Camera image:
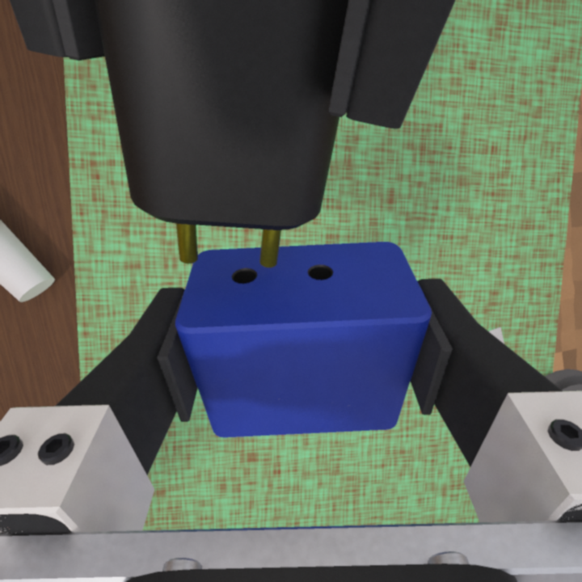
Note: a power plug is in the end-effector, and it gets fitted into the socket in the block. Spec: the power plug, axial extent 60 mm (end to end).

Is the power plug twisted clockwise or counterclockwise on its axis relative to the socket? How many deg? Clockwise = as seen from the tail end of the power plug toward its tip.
counterclockwise, 3°

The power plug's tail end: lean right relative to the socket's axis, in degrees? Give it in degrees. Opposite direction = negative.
+9

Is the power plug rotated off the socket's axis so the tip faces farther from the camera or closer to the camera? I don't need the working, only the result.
farther

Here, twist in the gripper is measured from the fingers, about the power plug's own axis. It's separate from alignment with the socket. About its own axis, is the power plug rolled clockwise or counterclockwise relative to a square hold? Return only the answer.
counterclockwise

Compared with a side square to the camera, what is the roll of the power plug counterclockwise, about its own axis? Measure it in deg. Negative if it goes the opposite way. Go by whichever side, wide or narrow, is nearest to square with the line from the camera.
-2

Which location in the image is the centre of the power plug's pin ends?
(229, 261)

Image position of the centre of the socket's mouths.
(282, 273)

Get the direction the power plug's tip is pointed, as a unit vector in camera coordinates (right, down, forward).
[-0.13, 0.75, 0.65]

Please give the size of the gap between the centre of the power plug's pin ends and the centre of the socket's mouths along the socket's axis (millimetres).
4.2 mm

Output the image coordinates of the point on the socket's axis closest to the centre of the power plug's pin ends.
(281, 260)

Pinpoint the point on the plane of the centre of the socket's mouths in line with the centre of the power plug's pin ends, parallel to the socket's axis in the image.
(231, 275)

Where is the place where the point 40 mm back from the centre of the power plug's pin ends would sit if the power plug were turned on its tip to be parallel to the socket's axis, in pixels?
(194, 69)

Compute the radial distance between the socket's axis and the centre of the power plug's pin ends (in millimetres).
12.8 mm
